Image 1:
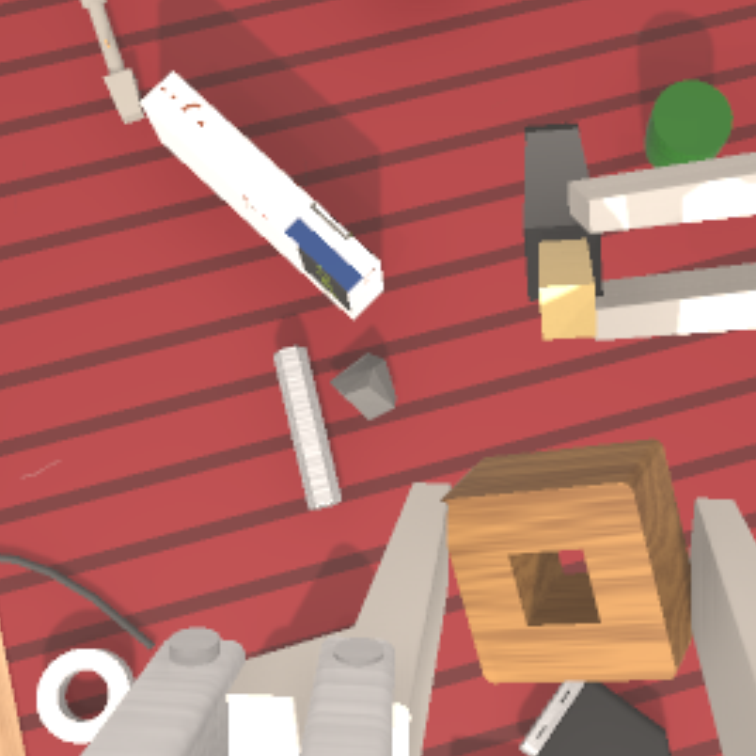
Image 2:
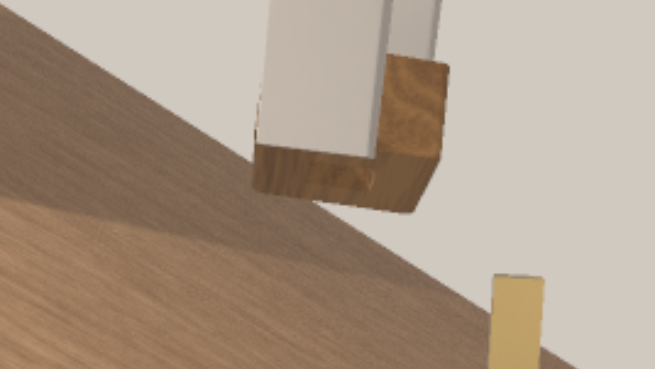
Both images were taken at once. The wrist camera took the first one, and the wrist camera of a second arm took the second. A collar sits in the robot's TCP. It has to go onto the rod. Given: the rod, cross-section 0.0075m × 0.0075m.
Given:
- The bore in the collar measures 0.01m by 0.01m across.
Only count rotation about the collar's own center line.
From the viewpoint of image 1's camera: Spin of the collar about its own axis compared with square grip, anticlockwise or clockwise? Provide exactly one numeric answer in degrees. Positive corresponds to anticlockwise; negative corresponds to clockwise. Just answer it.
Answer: +17.9

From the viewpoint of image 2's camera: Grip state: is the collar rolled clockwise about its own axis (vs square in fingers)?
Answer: yes

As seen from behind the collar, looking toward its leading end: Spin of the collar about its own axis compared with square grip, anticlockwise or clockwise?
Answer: anticlockwise

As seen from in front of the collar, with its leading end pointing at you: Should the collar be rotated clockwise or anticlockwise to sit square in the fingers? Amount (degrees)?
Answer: anticlockwise, 17.9 degrees

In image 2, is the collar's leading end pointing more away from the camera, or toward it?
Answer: toward
